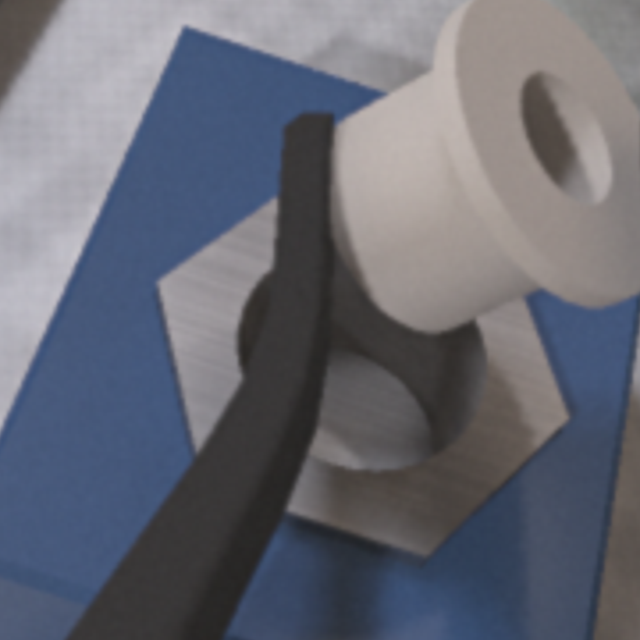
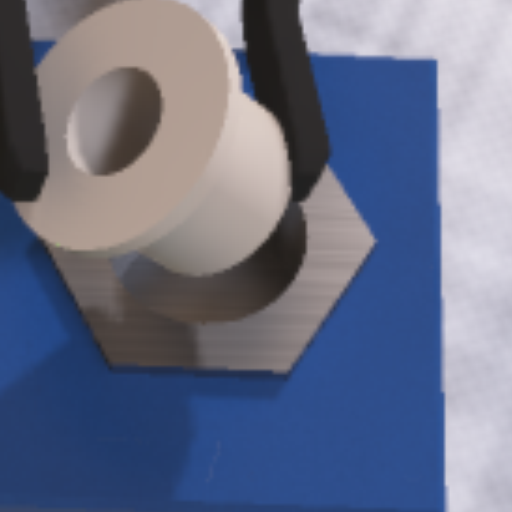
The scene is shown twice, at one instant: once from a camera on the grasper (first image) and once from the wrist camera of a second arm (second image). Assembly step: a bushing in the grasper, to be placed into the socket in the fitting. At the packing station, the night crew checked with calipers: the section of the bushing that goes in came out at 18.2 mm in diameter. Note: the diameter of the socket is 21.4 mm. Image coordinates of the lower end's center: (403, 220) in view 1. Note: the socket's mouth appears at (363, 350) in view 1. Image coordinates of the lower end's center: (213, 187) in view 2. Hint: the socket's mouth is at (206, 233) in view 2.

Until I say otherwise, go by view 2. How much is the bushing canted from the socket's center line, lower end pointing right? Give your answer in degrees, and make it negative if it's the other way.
+33.4

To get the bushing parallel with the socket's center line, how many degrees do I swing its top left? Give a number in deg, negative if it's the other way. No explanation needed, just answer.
-33.4

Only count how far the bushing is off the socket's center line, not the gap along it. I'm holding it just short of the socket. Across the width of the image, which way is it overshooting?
To the right.

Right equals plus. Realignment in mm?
-0.6 mm

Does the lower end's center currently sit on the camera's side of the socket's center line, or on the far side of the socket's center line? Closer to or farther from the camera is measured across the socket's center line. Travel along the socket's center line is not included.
camera's side

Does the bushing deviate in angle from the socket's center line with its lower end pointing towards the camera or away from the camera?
away

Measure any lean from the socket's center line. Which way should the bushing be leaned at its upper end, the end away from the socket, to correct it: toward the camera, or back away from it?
Back away from it
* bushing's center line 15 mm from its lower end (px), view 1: (551, 144)
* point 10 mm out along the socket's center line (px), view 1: (390, 285)
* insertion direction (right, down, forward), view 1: [-0.24, 0.67, 0.71]
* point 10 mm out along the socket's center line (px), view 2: (207, 185)
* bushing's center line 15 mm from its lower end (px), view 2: (122, 127)
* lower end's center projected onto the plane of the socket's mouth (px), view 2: (212, 258)
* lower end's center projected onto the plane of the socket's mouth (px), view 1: (364, 317)
